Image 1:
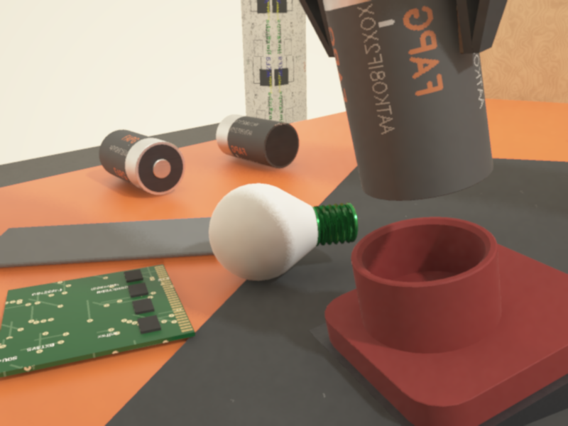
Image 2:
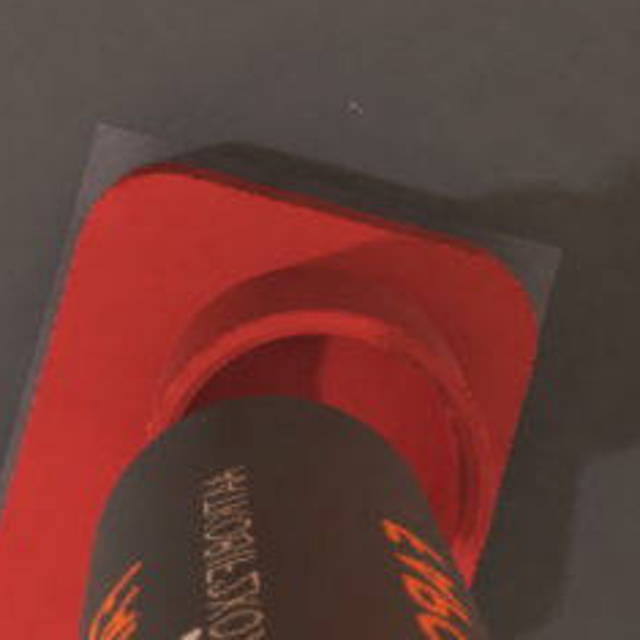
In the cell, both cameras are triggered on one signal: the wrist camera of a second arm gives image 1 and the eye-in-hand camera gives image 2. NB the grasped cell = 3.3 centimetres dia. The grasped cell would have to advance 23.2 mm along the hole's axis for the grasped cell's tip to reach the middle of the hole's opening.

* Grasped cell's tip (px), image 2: (265, 566)
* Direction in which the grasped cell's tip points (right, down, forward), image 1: [0.24, 0.91, 0.33]

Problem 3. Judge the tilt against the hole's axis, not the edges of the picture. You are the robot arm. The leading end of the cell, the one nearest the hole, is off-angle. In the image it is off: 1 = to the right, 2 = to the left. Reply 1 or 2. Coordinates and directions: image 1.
1

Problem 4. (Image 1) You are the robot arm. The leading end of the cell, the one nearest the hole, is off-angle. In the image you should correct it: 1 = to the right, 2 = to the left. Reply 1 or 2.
2
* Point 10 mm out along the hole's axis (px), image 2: (321, 526)
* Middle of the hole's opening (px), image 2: (317, 487)
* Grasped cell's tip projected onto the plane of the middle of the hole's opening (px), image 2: (265, 471)

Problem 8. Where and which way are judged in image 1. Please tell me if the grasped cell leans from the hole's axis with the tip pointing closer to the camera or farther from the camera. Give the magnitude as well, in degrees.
3 degrees closer

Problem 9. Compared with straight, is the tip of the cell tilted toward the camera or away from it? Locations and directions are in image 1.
The tip is tilted 3° toward the camera.
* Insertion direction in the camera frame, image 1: [0.20, 0.90, 0.38]
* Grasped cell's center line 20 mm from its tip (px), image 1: (413, 100)
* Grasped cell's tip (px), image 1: (425, 176)
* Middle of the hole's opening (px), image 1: (421, 247)

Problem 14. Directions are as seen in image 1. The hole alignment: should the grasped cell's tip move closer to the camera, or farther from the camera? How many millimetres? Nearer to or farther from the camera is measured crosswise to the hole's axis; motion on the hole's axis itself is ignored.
5.2 mm farther

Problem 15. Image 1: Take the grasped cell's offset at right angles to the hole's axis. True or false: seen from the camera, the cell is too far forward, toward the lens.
True
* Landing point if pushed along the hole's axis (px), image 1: (434, 255)
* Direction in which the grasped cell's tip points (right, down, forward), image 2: [-0.09, -0.03, 1.00]
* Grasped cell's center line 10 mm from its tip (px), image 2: (273, 619)
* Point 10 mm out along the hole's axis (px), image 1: (417, 215)

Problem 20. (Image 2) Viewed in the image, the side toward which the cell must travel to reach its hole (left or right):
Right

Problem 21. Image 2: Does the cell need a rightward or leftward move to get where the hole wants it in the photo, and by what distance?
Rightward, 5.7 mm

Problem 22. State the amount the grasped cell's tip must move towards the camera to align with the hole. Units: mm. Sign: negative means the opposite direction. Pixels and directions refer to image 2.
-2.3

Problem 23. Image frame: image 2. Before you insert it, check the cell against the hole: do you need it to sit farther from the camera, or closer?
Farther
